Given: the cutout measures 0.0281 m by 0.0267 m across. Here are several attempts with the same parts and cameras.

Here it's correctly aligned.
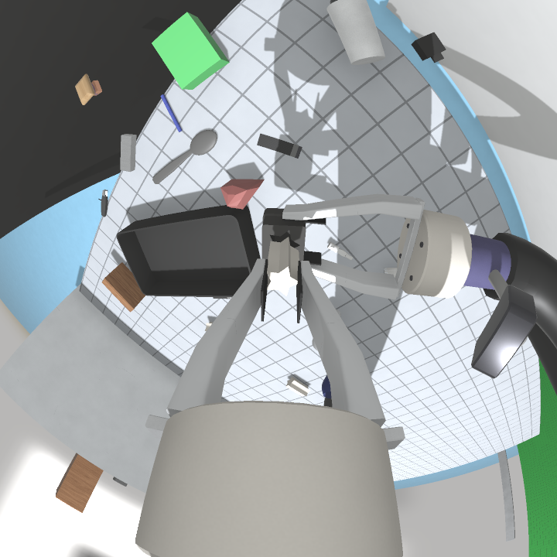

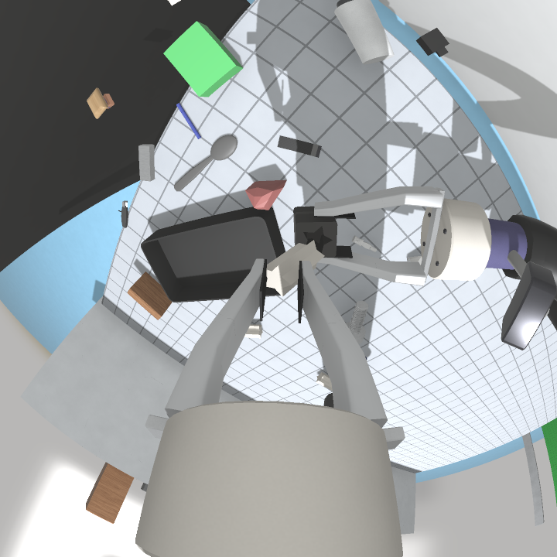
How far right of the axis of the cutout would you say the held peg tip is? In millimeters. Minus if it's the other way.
-6.9
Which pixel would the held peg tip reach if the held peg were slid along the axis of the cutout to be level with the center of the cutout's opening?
(308, 239)
